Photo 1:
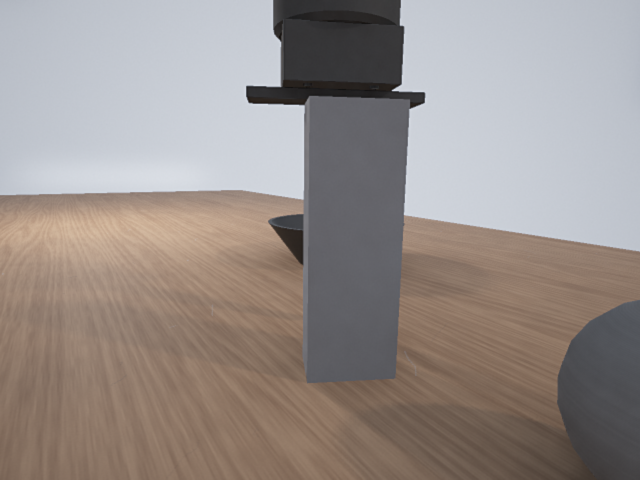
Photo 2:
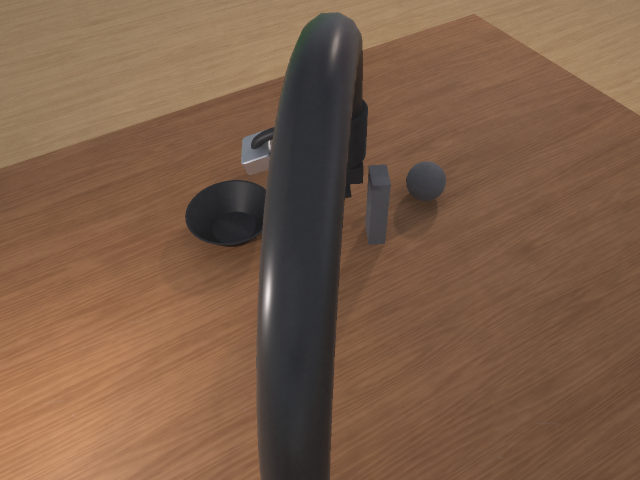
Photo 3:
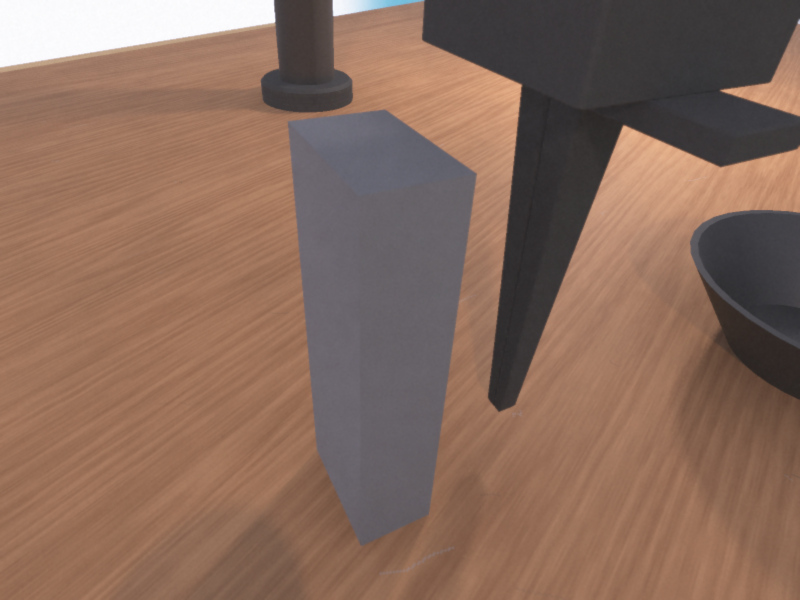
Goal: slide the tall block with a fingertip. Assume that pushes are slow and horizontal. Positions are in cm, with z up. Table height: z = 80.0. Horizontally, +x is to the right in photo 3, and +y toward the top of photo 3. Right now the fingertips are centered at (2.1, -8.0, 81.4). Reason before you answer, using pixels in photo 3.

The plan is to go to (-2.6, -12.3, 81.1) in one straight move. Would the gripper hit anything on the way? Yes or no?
Path of the gripper's tip: (500, 403) to (371, 510)
Height above the table: 1.4 cm to 1.1 cm
After 3.6 cm, a finger hits the tall block at (423, 137).
Answer: Yes
